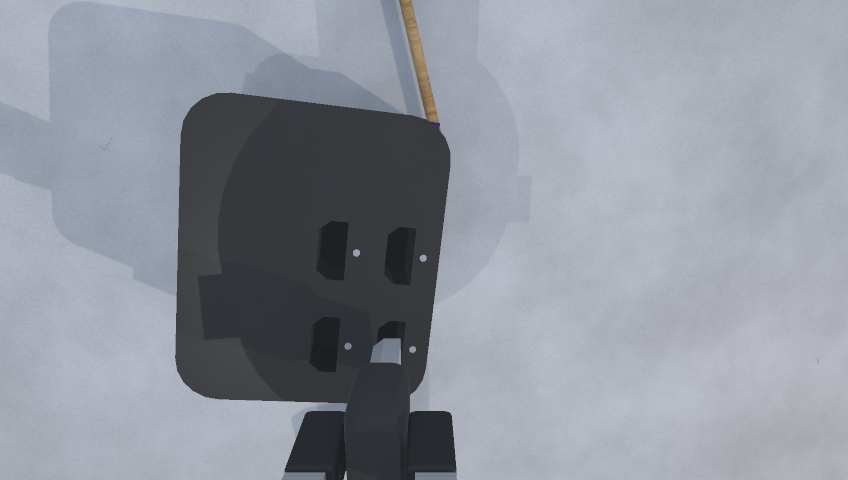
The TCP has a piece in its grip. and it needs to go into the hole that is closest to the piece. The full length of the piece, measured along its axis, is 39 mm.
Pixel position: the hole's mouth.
[389, 347]

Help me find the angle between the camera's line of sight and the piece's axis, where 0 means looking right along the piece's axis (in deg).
31 degrees

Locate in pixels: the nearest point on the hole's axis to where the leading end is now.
[391, 358]

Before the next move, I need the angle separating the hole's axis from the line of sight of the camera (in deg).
24 degrees

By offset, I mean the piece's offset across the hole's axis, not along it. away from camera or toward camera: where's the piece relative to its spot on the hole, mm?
away from camera, 1.3 mm

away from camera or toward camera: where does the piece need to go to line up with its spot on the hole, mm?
toward camera, 1.3 mm

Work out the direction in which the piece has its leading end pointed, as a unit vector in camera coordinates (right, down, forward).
[0.00, -0.29, 0.96]

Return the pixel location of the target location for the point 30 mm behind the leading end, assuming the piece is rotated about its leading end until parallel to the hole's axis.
[397, 424]

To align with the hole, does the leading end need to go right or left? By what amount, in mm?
Right, 1.4 mm

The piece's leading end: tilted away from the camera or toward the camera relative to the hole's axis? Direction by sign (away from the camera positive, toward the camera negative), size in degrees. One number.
-4

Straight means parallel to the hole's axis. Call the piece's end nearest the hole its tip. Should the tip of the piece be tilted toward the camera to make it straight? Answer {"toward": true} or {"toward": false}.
{"toward": false}

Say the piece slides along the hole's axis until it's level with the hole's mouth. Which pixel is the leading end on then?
[385, 352]

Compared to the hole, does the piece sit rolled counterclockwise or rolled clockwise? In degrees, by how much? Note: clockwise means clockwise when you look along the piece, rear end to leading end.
Counterclockwise, 7 degrees

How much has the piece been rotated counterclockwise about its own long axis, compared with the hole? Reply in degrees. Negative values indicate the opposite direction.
7

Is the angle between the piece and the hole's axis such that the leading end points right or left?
Right

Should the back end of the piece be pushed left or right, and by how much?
Right, 9°
